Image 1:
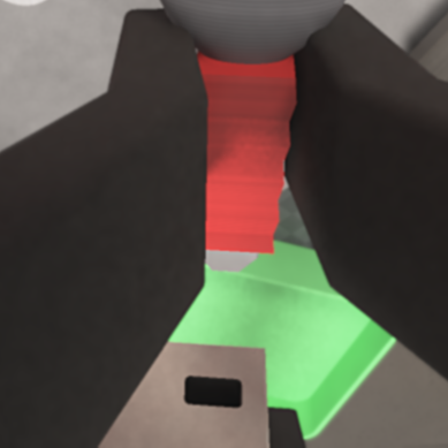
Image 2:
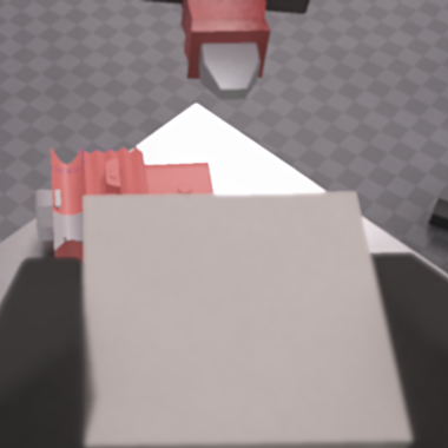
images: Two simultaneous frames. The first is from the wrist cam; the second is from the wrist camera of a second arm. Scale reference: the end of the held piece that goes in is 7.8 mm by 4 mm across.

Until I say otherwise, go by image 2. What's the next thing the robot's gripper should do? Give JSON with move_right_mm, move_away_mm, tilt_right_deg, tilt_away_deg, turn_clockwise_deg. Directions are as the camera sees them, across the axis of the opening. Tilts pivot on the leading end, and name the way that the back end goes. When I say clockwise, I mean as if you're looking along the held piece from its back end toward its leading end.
{"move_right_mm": 0.1, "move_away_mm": -0.3, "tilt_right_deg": 0, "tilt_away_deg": 0, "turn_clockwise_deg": 0}

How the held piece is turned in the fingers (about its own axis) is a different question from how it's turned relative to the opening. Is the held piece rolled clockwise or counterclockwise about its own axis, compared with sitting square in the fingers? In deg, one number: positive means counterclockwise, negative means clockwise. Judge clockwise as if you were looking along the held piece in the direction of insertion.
-6
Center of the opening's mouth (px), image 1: (213, 391)
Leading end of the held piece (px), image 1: (225, 265)
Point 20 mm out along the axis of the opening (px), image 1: (220, 312)
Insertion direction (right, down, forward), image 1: [0.01, 0.76, 0.65]
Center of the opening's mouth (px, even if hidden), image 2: (257, 268)
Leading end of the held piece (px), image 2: (233, 94)
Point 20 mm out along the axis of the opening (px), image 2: (240, 144)
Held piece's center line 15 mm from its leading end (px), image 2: (222, 22)
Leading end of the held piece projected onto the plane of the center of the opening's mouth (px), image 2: (257, 269)
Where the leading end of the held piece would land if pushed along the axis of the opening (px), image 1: (213, 389)
